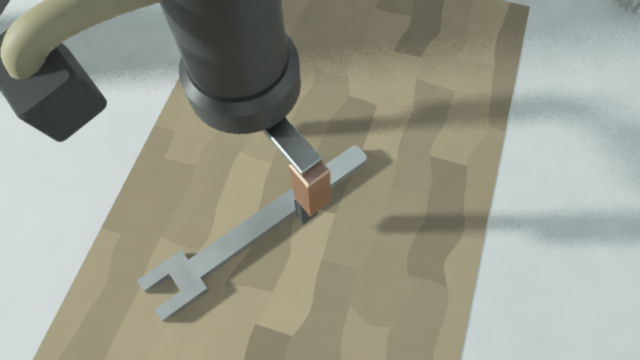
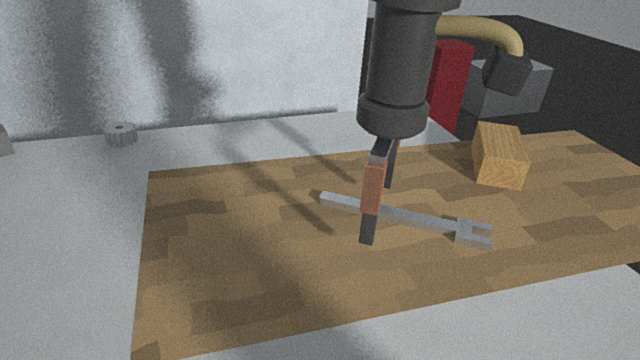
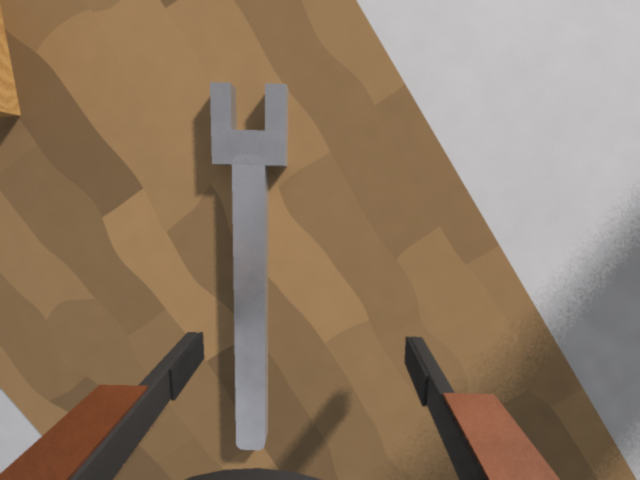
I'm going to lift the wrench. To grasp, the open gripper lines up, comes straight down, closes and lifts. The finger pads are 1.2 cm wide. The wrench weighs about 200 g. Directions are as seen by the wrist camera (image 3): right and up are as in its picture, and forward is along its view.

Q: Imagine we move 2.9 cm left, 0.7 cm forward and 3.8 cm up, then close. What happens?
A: The fingers miss it, and close on air.
